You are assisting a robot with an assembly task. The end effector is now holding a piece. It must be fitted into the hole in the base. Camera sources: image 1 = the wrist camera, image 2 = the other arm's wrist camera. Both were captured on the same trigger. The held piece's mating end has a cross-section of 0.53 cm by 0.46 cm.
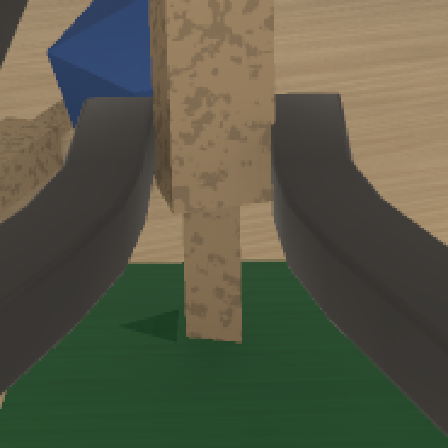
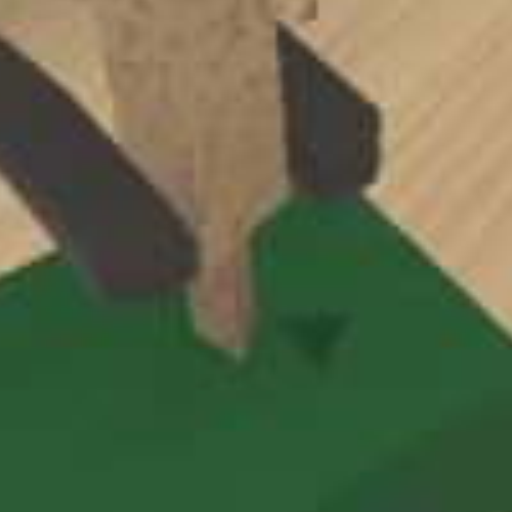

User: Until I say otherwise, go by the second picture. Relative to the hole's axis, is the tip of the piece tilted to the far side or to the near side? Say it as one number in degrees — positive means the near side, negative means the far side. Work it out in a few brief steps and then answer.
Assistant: Tip at (231, 335)
30 mm back along its center line: (190, 42)
If it were straight, that would be at (190, 42)
The difference has a component of 0.0 px to the far side
At about 9.16 px/mm, that's 0.0 / 9.16 = 0.0 mm
Its upper end leans asin(0.0 / 30) = 0° that way
Answer: 0

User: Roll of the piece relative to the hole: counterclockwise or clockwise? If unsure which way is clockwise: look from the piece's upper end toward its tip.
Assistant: counterclockwise

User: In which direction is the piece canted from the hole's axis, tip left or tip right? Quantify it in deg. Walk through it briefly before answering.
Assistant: Tip at (231, 335)
30 mm back along its center line: (190, 42)
If it were straight, that would be at (190, 42)
The difference has a component of 0.0 px right
At about 14.9 px/mm, that's 0.0 / 14.9 = 0.0 mm
Its upper end leans asin(0.0 / 30) = 0° that way
Answer: 0°

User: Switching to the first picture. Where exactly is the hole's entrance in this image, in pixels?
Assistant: (158, 325)

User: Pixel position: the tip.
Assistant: (218, 332)

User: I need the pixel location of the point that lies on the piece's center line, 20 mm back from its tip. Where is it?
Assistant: (213, 128)

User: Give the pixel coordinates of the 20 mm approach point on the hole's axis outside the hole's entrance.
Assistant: (150, 127)

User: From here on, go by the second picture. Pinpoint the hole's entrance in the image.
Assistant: (315, 333)

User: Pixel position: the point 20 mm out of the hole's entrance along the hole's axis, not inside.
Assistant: (299, 152)

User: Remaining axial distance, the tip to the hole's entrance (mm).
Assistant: 0.9 mm

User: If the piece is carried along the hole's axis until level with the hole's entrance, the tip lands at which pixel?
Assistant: (232, 342)

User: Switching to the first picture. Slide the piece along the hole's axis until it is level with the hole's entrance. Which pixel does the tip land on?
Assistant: (219, 341)
